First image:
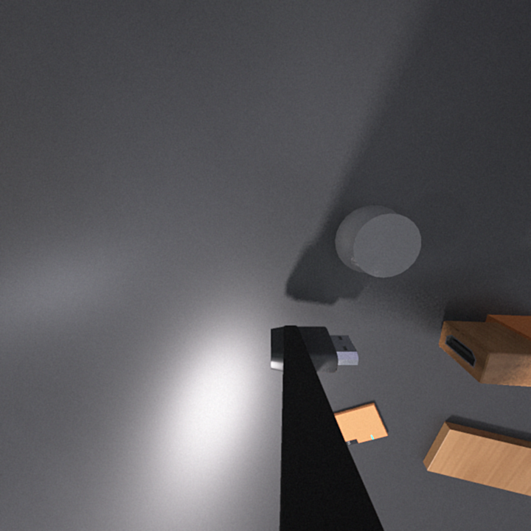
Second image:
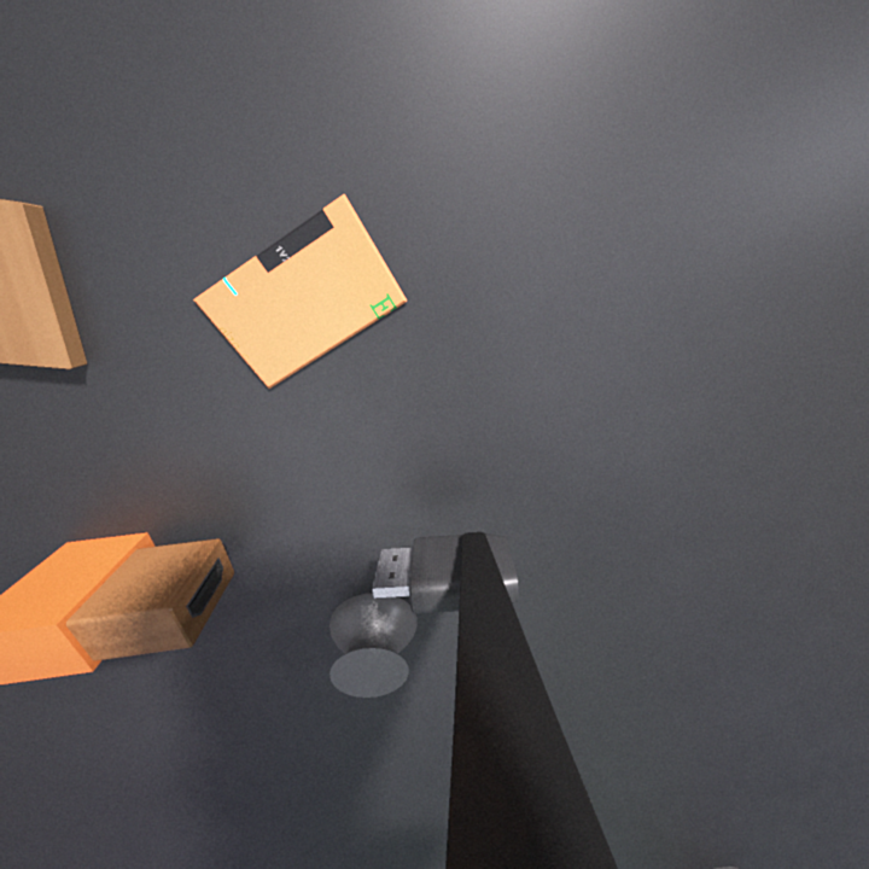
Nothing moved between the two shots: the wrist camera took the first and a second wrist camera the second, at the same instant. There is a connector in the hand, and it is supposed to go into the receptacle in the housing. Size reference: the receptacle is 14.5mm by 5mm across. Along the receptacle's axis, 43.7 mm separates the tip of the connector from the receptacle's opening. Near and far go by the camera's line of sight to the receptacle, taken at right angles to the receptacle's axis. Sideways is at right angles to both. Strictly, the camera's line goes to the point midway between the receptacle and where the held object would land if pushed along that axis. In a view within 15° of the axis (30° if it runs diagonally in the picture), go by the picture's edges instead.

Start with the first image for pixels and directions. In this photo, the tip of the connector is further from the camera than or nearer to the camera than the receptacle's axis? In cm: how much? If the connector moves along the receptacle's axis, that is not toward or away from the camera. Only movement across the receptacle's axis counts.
0.24 cm nearer
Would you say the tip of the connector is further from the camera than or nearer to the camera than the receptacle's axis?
Nearer
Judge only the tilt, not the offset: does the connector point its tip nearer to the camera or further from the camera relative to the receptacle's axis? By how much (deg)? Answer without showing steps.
4° further
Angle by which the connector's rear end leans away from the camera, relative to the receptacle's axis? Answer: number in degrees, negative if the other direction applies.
-4
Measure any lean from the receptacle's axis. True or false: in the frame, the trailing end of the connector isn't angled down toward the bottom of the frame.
False
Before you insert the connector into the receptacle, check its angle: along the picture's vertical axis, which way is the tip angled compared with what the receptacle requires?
Up
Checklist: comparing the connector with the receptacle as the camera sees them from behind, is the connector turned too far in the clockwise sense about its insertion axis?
Yes
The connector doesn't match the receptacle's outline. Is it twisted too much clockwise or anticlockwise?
clockwise
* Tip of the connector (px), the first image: x=352, y=347
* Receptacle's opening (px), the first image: x=459, y=348
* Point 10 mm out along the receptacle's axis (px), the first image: x=433, y=347
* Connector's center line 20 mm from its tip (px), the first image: x=304, y=347
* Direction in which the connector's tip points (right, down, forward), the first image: [1.00, 0.00, 0.00]
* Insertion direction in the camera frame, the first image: [1.00, 0.02, -0.09]
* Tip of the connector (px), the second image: x=378, y=574
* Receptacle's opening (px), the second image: x=207, y=588
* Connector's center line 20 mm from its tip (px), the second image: x=456, y=570
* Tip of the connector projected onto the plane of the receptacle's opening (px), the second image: x=201, y=598
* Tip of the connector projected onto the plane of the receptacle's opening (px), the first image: x=465, y=353
